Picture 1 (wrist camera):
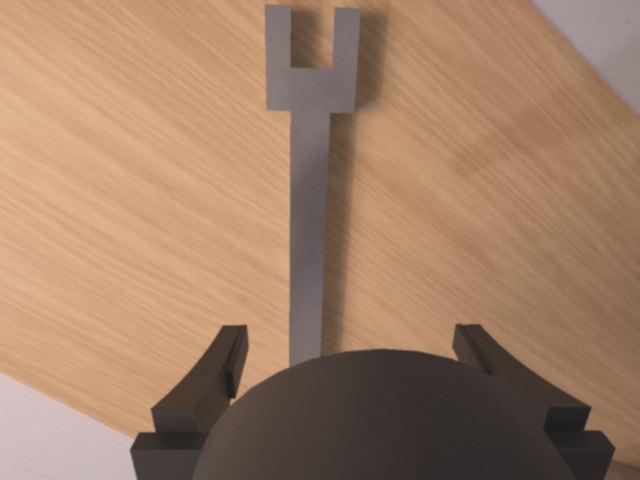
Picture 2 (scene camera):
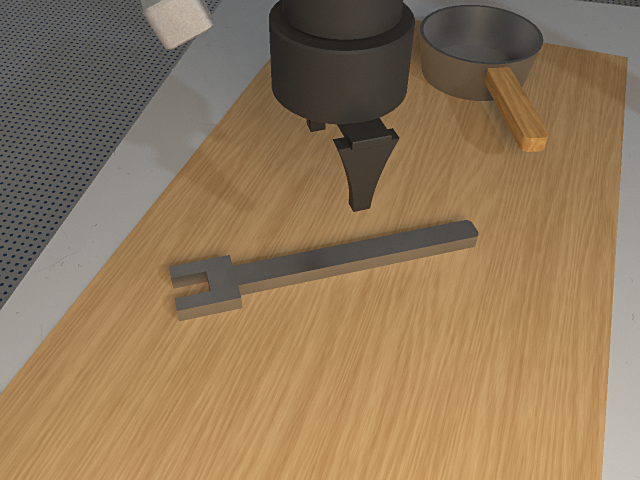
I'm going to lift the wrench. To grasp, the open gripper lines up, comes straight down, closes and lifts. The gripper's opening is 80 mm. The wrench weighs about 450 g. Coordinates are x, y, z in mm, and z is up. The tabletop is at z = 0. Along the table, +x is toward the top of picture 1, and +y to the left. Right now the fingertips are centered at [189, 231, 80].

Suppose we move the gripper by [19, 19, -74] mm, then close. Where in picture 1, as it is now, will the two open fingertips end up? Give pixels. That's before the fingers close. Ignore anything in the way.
[233, 227] and [379, 227]

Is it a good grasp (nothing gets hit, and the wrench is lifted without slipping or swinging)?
Yes
